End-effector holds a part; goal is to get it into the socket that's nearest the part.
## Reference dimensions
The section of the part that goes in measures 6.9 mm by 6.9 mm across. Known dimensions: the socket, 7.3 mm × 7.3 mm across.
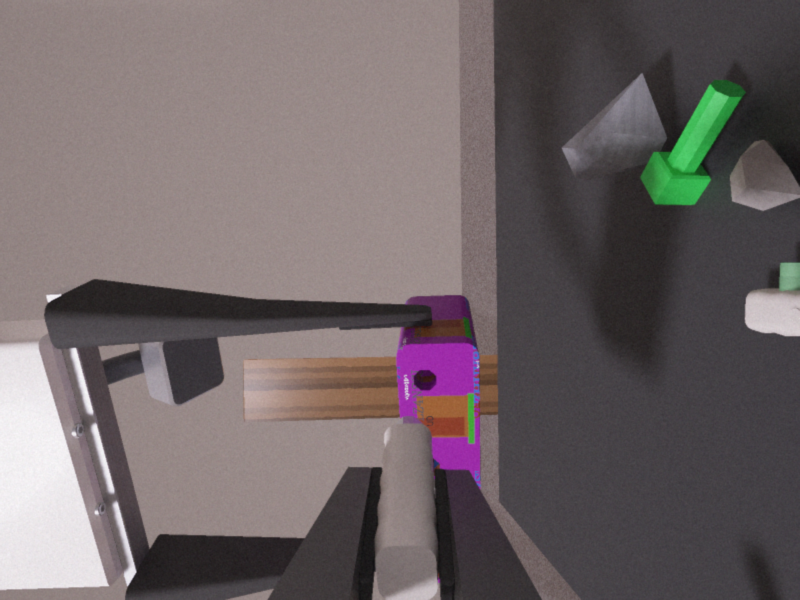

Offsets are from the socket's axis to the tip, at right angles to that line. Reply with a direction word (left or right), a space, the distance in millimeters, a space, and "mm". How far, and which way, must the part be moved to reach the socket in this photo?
right 4 mm
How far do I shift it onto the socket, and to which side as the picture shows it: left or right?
4 mm to the right
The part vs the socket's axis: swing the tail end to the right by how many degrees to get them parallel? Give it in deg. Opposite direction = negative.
-2
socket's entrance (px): [425, 380]
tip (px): [409, 426]
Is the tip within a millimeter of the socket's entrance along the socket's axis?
no
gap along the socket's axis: 28 mm
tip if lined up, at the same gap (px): [423, 427]
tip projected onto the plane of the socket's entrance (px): [412, 380]
